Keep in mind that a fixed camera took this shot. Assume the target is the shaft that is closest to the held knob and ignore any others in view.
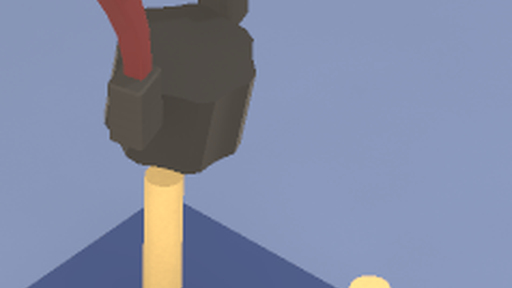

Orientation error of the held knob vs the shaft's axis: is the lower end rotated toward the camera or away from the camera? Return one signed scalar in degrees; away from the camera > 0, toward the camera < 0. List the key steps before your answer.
Lower end at [173, 123]
20 mm back along its center line: [188, 51]
If it were straight, that would be at [175, 40]
The difference has a component of 9.5 px toward the camera
At about 3.05 px/mm, that's 9.5 / 3.05 = 3.1 mm
Its rear end leans asin(3.1 / 20) = 9° that way, so its lower end points away from the camera
=> 9
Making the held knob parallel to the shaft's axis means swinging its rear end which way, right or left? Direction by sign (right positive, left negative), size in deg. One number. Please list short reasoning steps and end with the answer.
Lower end at [173, 123]
20 mm back along its center line: [188, 51]
If it were straight, that would be at [175, 40]
The difference has a component of 13.2 px right
At about 5.24 px/mm, that's 13.2 / 5.24 = 2.5 mm
Its rear end leans asin(2.5 / 20) = 7° that way, so its lower end points left
=> -7
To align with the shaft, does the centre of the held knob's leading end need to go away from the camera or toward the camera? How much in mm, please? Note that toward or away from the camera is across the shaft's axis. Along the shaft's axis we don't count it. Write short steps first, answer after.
Lower end at [173, 123], shaft at [164, 174]
Gap along the axis ≈ 11.6 mm
Pushed straight on, it lands at [172, 171]
Its miss has a component of 3.9 px away from the camera
Scale that way ≈ 3.14 px/mm
Offset = 3.9 / 3.14 = 1.2 mm
=> Toward, 1.2 mm
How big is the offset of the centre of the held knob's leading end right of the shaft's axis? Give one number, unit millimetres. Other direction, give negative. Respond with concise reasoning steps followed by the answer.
Lower end at [173, 123], shaft at [164, 174]
Gap along the axis ≈ 11.6 mm
Pushed straight on, it lands at [172, 171]
Its miss has a component of 8.2 px right
Scale that way ≈ 5.1 px/mm
Offset = 8.2 / 5.1 = 1.6 mm
=> 1.6
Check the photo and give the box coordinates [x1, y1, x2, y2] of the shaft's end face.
[144, 162, 183, 186]
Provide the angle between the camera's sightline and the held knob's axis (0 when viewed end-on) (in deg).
44°
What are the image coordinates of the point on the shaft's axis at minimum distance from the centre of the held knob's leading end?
[165, 127]
